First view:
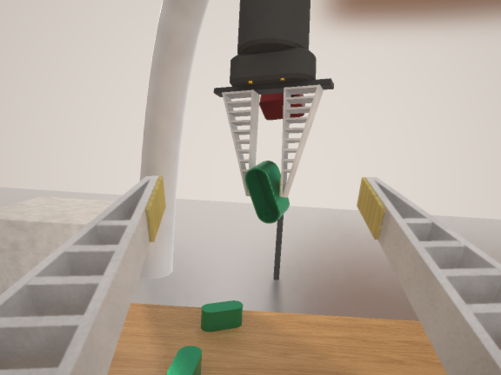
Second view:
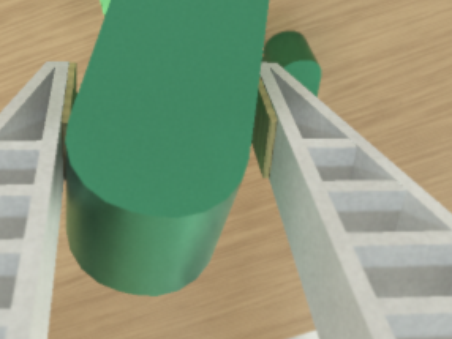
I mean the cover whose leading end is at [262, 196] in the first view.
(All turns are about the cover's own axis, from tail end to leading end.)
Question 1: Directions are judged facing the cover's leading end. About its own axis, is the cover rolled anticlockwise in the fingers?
Yes
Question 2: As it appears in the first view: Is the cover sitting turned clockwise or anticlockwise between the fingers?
Anticlockwise
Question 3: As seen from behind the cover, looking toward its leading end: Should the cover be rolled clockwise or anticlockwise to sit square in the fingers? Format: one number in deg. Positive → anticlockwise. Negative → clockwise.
13
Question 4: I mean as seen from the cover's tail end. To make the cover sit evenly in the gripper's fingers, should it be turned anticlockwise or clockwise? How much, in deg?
13° anticlockwise
